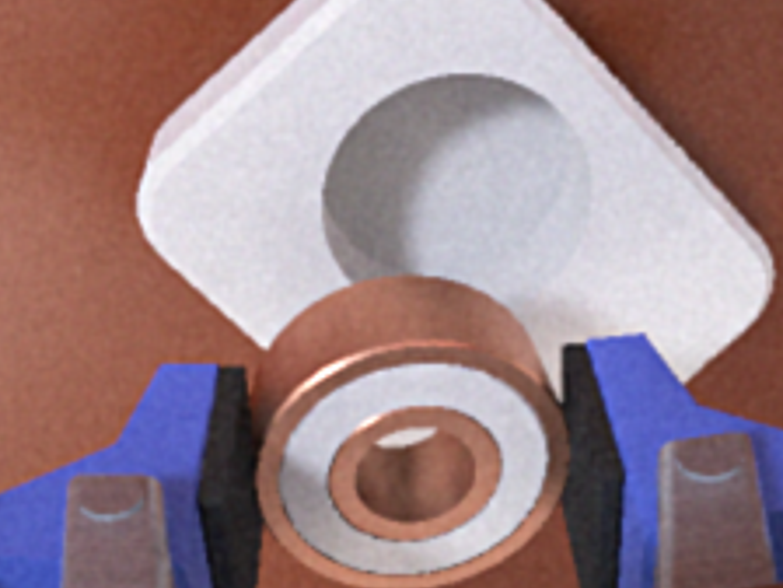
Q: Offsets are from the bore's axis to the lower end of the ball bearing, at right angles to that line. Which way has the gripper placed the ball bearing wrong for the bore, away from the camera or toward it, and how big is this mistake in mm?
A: Away from the camera, 11 mm.

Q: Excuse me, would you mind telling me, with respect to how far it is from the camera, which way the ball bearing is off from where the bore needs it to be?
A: Too far from the camera

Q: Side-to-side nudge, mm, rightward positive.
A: 10 mm
